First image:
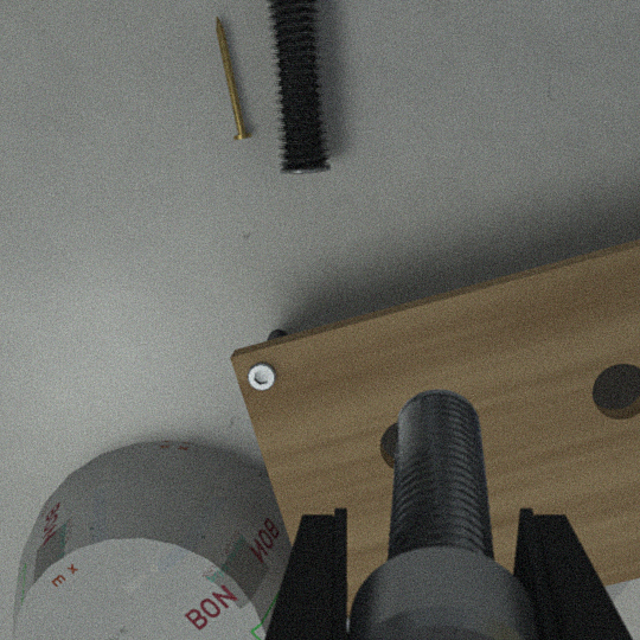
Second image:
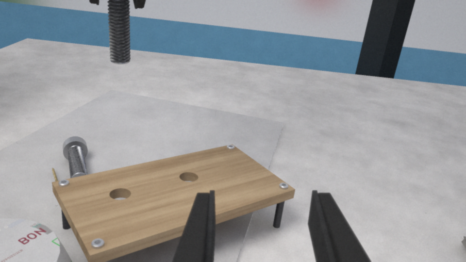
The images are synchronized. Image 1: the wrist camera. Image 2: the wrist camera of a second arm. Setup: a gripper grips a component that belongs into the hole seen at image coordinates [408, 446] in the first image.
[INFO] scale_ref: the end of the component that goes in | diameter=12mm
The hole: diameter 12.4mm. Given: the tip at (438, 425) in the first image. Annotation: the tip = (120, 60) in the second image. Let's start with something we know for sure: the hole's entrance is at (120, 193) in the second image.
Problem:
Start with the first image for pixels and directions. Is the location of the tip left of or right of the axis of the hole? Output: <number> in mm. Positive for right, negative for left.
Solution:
5.3

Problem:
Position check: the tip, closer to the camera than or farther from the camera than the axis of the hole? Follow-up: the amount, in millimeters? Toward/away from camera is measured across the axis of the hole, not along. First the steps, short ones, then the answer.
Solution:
The first image: tip at (438, 425), hole at (408, 446)
The second image: tip at (120, 60), hole at (120, 193)
Let g be the gap along the axis, d the offset away from the first image's camera, and s the offset to the right in the first image
s ≈ 5.3 mm
In the first image it looks -2.8 mm out along the axis: 0.34 g + 0.94 d - 0.03 s = -2.8
In the second image it looks 77.2 mm out along the axis: 0.84 g - 0.54 d + 0.09 s = 77.2
Solving: g = 72.6 mm, d = -29.1 mm
Final answer: closer, 29.1 mm

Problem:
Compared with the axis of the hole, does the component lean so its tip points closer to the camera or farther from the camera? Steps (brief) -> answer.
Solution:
Tip at (438, 425)
30 mm back along its center line: (440, 544)
If it were straight, that would be at (449, 512)
The difference has a component of 32.0 px farther from the camera
At about 8.19 px/mm, that's 32.0 / 8.19 = 3.9 mm
Its rear end leans asin(3.9 / 30) = 7° that way, so its tip points closer to the camera
Final answer: closer

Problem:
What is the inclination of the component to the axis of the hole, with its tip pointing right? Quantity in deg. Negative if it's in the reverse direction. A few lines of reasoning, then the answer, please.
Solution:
Tip at (438, 425)
30 mm back along its center line: (440, 544)
If it were straight, that would be at (449, 512)
The difference has a component of 10.9 px left
At about 8.91 px/mm, that's 10.9 / 8.91 = 1.2 mm
Its rear end leans asin(1.2 / 30) = 2° that way, so its tip points right
Final answer: 2
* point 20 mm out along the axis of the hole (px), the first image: (409, 481)
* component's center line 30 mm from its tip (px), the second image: (118, 9)
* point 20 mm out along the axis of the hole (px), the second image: (120, 164)
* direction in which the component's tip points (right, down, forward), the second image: [-0.12, 0.85, 0.52]
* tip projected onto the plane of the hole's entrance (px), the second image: (120, 168)
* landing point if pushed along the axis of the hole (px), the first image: (424, 311)
